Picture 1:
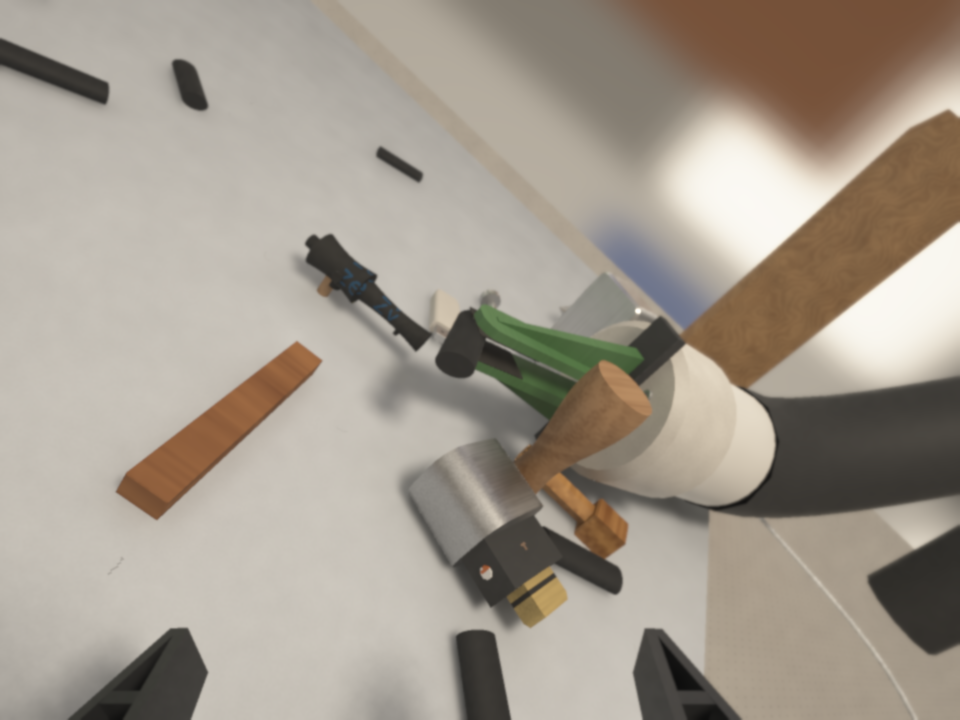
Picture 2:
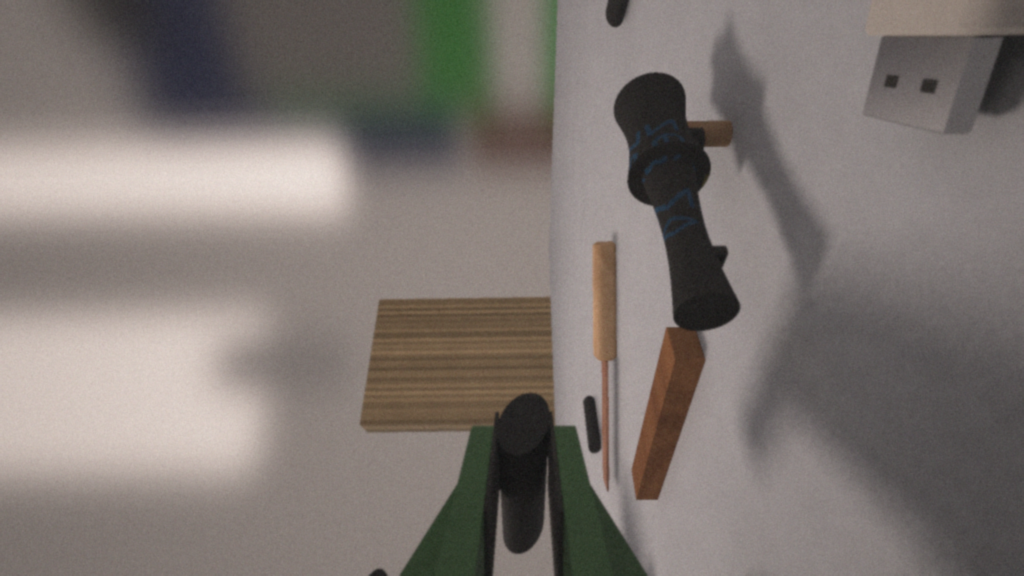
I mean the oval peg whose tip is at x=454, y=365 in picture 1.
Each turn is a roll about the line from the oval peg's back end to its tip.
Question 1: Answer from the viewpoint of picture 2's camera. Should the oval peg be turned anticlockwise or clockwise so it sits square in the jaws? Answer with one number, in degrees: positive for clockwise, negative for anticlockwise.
-19.5

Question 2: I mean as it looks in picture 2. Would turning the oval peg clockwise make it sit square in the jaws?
no

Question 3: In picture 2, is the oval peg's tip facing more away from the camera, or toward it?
away

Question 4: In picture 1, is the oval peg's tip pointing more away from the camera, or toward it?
toward

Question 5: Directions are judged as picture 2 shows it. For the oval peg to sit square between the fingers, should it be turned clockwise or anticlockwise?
anticlockwise
